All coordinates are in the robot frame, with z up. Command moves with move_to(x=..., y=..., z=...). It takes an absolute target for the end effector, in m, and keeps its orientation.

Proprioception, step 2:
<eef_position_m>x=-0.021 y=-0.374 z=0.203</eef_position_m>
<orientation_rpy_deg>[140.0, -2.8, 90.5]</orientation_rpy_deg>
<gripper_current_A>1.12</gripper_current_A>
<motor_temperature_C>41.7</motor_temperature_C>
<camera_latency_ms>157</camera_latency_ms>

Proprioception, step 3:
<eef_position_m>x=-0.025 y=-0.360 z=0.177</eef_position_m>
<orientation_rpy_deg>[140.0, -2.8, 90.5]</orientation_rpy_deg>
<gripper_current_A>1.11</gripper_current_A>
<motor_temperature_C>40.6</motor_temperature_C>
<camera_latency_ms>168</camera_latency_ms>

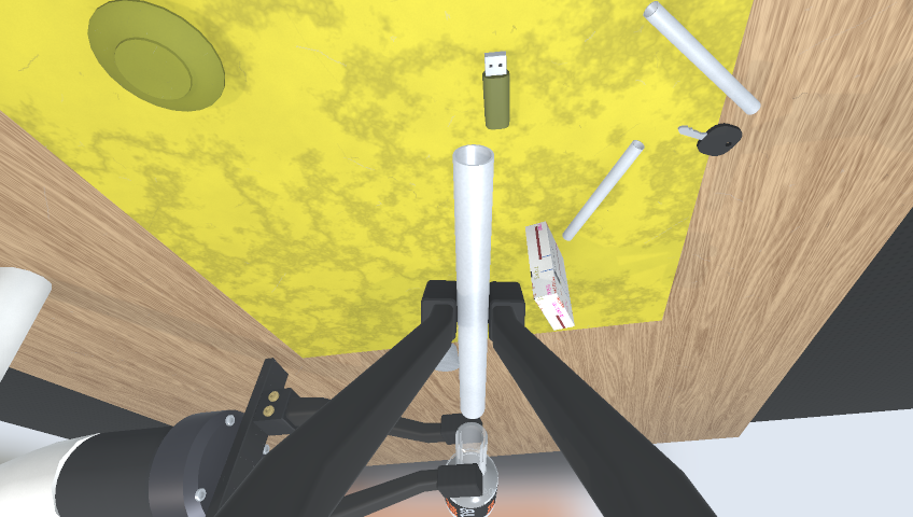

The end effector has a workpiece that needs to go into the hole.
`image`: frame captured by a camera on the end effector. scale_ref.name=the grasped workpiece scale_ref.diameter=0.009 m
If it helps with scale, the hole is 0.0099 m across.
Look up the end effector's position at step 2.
x=-0.021 y=-0.374 z=0.203
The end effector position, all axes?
x=-0.025 y=-0.360 z=0.177
